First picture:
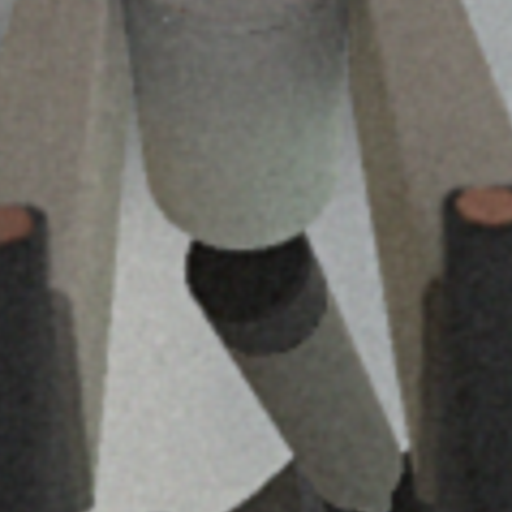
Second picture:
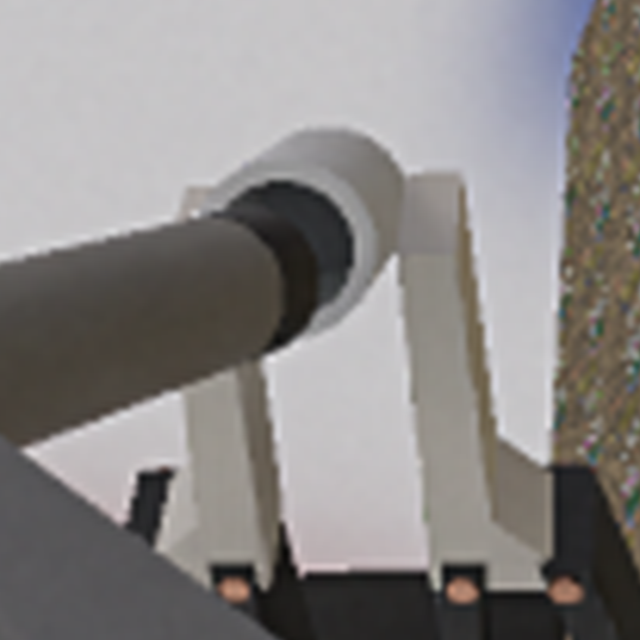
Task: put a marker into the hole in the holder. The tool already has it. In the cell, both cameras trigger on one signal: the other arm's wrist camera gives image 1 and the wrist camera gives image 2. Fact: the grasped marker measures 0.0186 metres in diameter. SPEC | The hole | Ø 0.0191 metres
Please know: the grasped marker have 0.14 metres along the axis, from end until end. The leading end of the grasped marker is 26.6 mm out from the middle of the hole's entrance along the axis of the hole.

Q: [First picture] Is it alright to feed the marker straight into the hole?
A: No. Tilt the marker's tail end 11° left and 3° to the near side, pivoting on its leading end. Then guide it straight in.
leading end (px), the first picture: (245, 258)
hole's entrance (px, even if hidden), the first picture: (242, 162)
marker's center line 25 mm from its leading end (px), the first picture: (280, 323)
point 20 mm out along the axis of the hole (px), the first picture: (245, 237)
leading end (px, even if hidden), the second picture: (250, 281)
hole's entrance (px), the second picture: (281, 251)
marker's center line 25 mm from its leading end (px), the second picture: (172, 305)
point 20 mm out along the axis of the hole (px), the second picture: (258, 274)
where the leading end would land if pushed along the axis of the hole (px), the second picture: (281, 250)
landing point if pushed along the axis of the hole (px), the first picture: (241, 162)
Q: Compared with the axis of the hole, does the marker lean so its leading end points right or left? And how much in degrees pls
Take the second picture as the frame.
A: 12° right
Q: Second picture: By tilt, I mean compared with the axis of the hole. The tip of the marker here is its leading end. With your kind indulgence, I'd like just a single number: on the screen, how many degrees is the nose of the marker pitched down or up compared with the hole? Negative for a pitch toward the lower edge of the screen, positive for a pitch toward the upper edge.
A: -2°
